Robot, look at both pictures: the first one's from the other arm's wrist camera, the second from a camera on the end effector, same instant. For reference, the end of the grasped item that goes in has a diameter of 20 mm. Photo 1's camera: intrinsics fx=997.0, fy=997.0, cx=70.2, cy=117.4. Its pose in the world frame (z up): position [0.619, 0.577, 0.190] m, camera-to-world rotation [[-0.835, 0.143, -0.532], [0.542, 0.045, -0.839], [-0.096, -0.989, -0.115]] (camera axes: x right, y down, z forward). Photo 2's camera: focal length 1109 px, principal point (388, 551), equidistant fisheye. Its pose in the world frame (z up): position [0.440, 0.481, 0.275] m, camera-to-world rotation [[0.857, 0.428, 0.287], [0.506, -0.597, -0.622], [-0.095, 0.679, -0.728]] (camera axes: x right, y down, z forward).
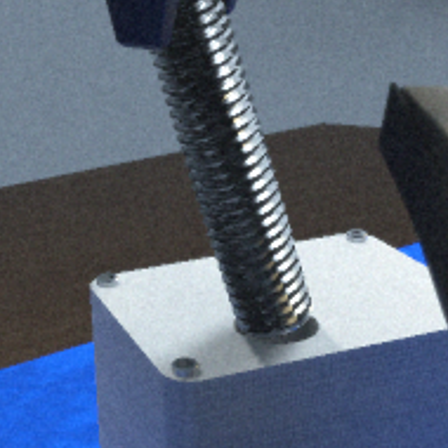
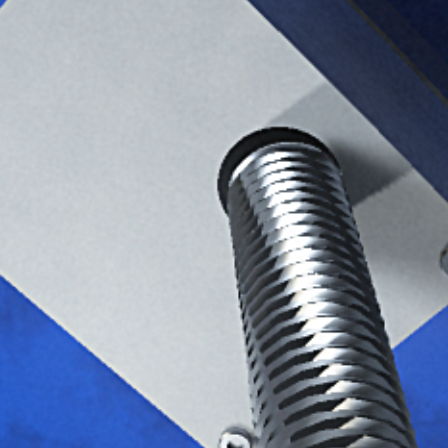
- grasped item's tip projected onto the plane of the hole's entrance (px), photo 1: (275, 326)
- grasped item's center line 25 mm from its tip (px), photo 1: (248, 229)
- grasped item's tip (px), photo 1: (275, 317)
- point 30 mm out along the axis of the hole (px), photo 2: (262, 254)
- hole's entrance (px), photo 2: (280, 186)

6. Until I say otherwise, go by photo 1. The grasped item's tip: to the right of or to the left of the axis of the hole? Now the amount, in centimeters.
0.0 cm

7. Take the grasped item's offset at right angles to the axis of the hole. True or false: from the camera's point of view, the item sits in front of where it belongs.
True

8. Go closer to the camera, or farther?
Farther.
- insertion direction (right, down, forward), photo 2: [0.00, -0.62, 0.79]
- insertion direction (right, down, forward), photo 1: [0.06, 0.97, 0.24]
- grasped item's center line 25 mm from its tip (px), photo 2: (302, 276)
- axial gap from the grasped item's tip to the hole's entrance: 0.3 cm
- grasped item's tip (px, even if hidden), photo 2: (285, 190)
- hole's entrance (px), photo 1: (276, 324)
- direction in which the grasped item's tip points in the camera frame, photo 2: [-0.17, -0.76, 0.63]

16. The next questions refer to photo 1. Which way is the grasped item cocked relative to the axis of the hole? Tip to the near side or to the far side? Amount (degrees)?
far side, 7 degrees

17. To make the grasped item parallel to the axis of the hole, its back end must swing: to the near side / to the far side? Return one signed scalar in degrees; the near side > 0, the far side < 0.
-7
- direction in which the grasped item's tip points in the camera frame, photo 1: [0.32, 0.90, 0.29]
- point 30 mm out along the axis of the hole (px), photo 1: (274, 211)
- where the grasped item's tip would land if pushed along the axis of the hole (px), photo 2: (286, 185)

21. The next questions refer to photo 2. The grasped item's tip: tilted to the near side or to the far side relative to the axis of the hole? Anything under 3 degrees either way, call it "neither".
near side

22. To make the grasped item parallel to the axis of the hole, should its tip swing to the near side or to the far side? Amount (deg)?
far side, 9 degrees
